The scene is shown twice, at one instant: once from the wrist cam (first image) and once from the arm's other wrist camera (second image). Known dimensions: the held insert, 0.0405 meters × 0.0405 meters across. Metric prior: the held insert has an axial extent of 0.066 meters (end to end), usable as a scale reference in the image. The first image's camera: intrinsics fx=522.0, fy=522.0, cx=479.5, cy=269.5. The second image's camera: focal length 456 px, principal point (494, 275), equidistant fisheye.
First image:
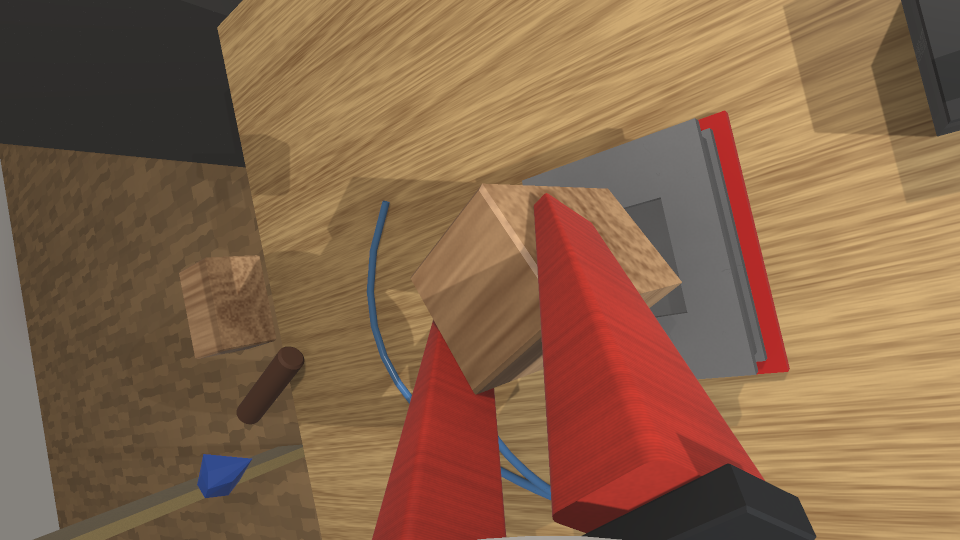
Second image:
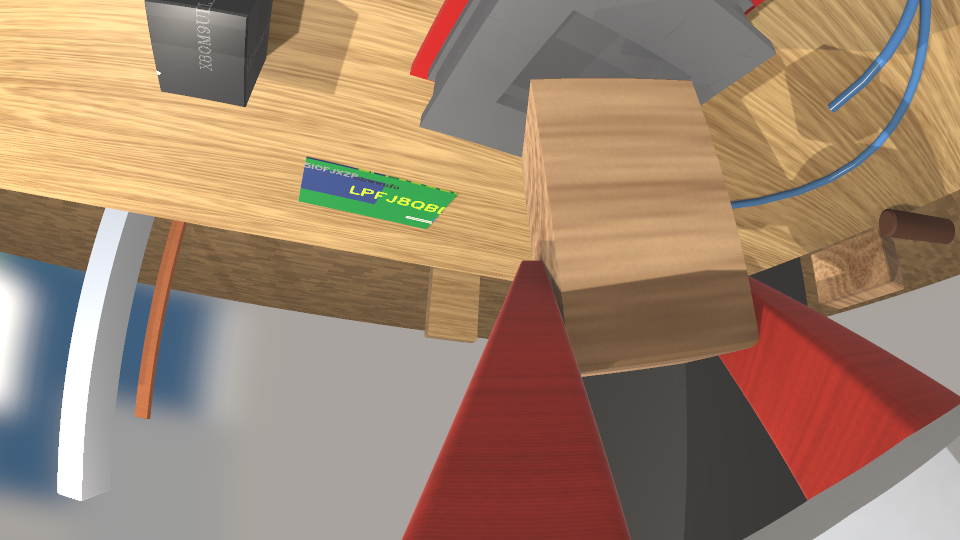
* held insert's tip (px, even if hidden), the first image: (604, 270)
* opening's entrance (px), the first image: (618, 266)
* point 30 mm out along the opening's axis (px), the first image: (584, 272)
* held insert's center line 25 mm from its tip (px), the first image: (563, 277)
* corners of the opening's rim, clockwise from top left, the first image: (557, 226), (660, 197), (687, 312), (580, 328)
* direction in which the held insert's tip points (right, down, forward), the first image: [0.69, -0.09, 0.72]
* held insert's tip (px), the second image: (598, 121)
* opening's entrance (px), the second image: (592, 87)
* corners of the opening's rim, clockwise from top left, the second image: (573, 10), (692, 77), (604, 144), (495, 102)
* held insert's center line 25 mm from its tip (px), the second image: (615, 203)
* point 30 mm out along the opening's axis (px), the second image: (601, 173)
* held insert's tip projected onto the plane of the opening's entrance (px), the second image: (594, 86)
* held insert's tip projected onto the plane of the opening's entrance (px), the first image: (617, 267)
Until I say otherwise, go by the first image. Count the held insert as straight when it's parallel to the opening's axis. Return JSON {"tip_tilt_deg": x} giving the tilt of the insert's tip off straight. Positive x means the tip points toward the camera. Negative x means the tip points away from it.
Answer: {"tip_tilt_deg": 8}
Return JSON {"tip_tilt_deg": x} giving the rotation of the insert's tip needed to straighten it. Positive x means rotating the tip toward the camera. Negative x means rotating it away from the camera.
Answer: {"tip_tilt_deg": -8}
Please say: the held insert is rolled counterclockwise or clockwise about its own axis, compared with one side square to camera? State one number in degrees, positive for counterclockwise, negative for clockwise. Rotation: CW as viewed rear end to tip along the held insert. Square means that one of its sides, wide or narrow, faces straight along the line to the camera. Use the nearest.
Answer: 28
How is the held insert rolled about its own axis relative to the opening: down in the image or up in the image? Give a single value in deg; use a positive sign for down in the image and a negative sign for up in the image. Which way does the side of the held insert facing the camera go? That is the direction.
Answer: -26
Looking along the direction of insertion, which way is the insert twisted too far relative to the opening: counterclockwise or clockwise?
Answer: counterclockwise
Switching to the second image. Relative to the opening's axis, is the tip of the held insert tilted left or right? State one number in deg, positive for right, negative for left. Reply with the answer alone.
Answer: -6
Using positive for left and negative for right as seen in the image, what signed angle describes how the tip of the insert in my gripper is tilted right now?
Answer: 6°
